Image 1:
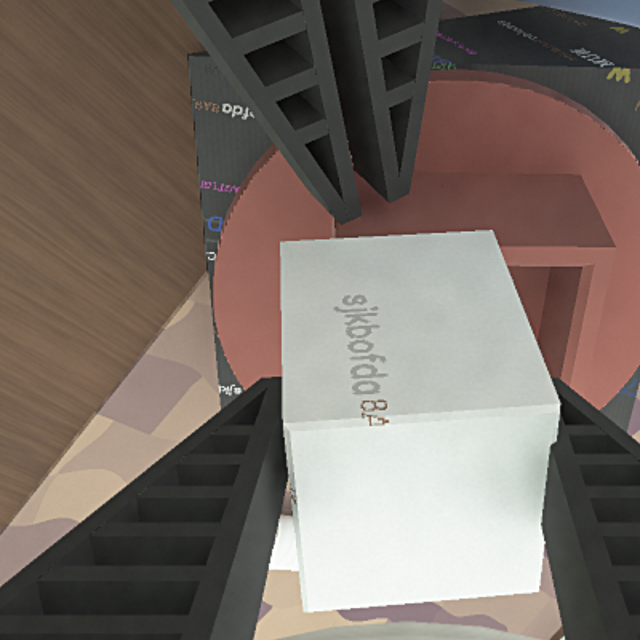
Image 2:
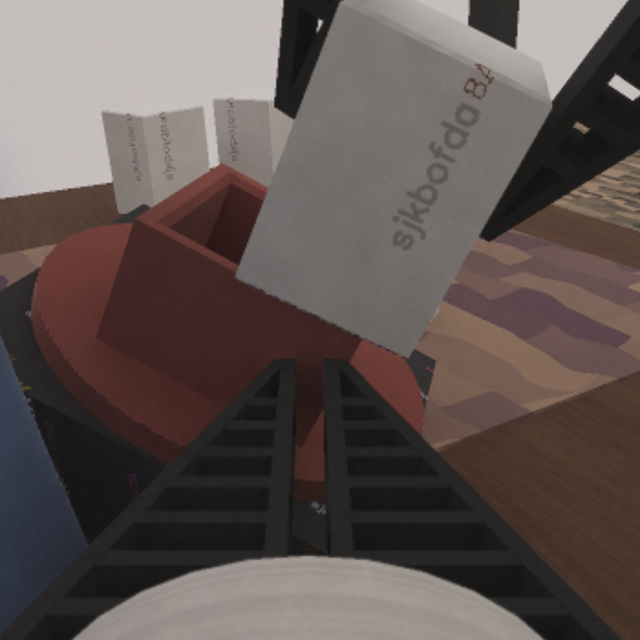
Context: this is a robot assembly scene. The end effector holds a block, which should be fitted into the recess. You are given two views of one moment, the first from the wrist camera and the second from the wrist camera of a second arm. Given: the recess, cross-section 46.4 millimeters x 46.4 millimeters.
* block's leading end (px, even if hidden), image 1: (388, 324)
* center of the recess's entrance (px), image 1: (464, 361)
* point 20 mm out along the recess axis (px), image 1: (476, 417)
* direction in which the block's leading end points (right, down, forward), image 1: [-0.11, -0.62, 0.78]
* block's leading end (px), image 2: (337, 283)
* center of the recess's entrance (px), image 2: (283, 240)
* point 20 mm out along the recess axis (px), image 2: (315, 170)
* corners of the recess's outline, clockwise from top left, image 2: (167, 223), (233, 176), (378, 255), (344, 318)
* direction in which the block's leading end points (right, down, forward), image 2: [-0.37, 0.74, 0.56]
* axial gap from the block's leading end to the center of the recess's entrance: 1.4 mm
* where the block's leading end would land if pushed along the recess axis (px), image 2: (334, 287)
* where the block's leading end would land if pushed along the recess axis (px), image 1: (388, 320)
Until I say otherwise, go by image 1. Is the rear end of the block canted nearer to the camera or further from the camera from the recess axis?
nearer
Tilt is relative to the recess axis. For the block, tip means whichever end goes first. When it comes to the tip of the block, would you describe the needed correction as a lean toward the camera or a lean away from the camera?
Toward
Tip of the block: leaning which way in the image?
Left
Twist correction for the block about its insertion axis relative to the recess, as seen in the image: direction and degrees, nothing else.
clockwise 3°
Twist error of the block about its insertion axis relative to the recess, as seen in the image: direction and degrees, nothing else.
counterclockwise 3°
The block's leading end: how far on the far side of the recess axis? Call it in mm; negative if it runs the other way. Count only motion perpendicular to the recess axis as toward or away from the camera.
-14.1
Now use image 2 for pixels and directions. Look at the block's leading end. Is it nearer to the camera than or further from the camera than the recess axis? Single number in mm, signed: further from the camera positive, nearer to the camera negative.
-12.1
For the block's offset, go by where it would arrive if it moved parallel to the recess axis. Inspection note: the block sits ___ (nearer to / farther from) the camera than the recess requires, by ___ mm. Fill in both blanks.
Nearer to, 12.1 mm
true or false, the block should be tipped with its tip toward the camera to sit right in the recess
true
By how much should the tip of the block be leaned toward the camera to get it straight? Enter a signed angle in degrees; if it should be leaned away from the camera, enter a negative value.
2°
